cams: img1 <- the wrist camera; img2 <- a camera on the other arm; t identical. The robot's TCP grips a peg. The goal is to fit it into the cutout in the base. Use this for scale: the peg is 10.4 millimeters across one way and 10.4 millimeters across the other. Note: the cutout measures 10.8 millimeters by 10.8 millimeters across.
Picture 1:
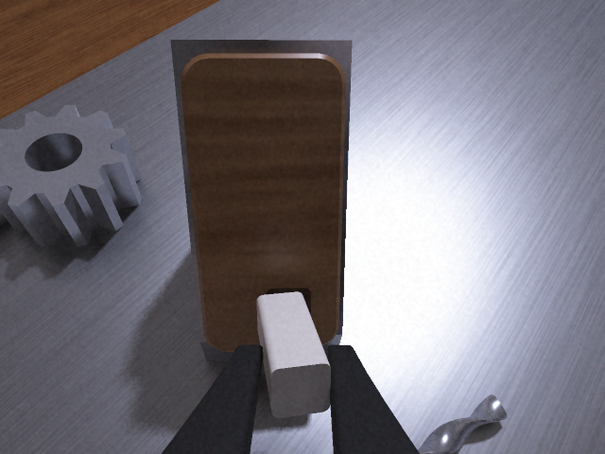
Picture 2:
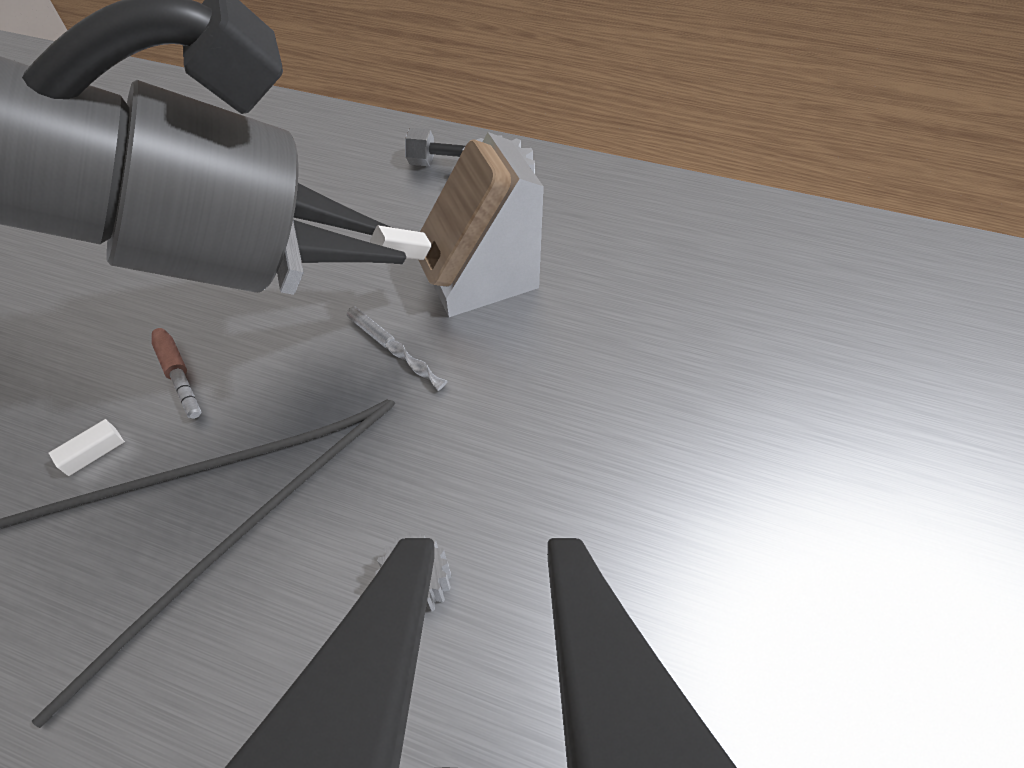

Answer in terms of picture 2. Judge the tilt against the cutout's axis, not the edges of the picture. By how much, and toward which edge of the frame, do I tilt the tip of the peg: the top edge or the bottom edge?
3.1° toward the bottom edge
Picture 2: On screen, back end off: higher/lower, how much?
Lower, 3.1°
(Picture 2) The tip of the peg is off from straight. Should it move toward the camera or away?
toward
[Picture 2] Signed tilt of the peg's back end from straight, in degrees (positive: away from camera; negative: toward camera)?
-4.7°
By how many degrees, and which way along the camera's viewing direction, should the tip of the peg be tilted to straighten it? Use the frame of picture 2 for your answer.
4.7° toward the camera
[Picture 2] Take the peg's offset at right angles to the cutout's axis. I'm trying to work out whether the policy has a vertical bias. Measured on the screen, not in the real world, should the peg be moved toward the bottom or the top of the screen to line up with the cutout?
Bottom
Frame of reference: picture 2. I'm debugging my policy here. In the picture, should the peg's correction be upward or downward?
Downward
